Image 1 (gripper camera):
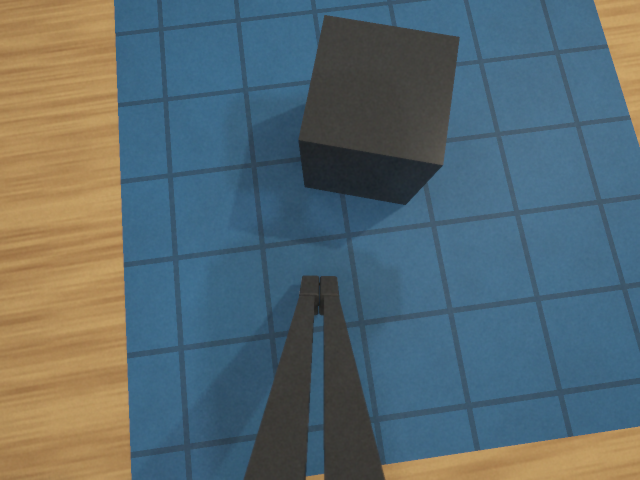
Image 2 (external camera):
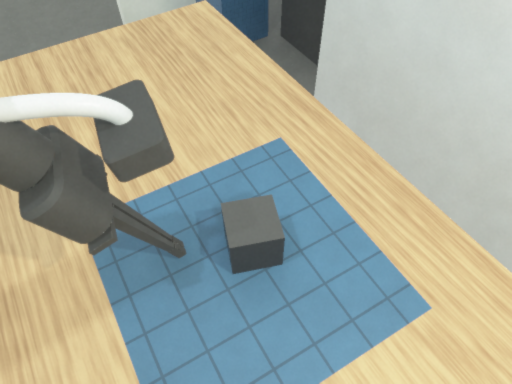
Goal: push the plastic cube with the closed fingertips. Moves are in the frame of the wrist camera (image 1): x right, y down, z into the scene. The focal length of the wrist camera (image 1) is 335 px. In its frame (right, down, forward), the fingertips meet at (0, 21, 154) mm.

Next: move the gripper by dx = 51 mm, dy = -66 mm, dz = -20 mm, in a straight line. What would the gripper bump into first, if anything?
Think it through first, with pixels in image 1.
Path of the gripper's tip: (319, 285) to (446, 126)
Height above the table: 6 mm to 37 mm
After 52 mm, a finger hits the plastic cube at (410, 184).
Answer: The plastic cube
